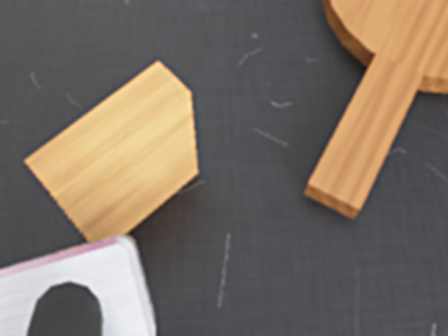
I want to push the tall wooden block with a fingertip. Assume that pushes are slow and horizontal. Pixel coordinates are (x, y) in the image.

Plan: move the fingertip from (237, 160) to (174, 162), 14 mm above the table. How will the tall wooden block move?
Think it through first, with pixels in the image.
In the image, it goes mostly left.
The center of mass is at (126, 167). Projected to the push's height, it's at (134, 189).
The push's line passes above the center of mass.
Pushing left, above the center of mass, turns it counterclockwise.
Answer: It slides, and turns counterclockwise by about 15° (seen from above).
